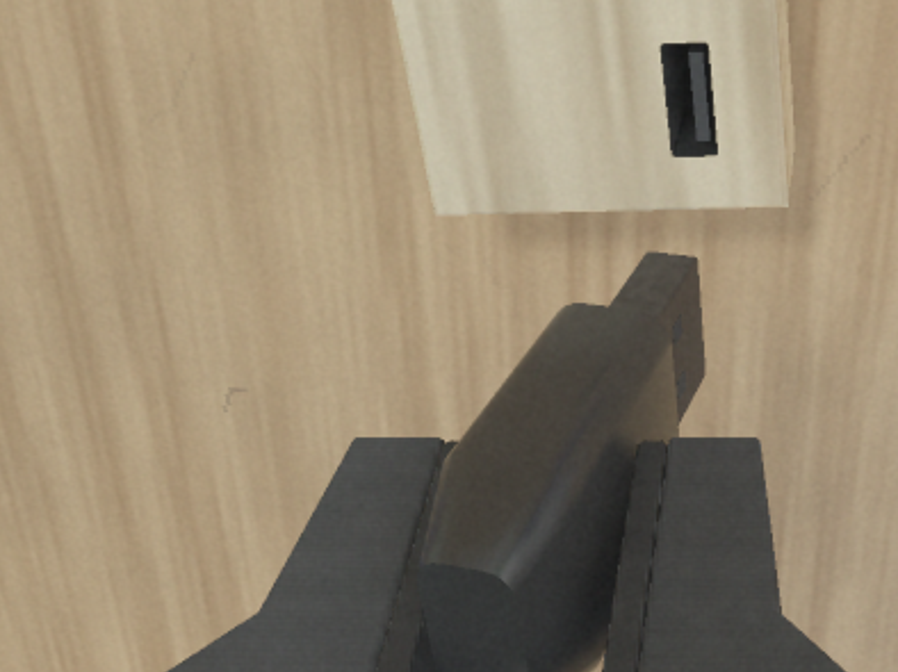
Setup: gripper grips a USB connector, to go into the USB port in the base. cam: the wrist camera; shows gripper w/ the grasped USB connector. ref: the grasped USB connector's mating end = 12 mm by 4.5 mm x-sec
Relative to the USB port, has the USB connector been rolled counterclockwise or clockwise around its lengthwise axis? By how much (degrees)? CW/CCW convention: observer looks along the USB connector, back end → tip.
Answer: clockwise, 1.6°
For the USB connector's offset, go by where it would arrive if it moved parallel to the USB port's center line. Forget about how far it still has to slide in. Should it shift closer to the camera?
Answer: Yes
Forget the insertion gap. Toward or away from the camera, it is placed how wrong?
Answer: Too far away from the camera
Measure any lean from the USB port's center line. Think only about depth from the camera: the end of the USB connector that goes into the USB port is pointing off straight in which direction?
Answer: Toward the camera
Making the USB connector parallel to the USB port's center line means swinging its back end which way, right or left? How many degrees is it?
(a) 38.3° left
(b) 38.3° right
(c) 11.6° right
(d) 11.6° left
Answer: c
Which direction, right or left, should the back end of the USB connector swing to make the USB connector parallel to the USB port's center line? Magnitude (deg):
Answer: right, 11.6°
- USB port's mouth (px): [689, 101]
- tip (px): [677, 313]
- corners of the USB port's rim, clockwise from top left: [659, 43], [708, 42], [718, 156], [671, 157]
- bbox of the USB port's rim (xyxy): [659, 42, 718, 157]
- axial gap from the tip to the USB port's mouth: 22.7 mm
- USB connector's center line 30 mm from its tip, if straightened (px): [611, 592]
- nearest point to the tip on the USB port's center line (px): [654, 216]
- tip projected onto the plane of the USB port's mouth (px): [707, 184]
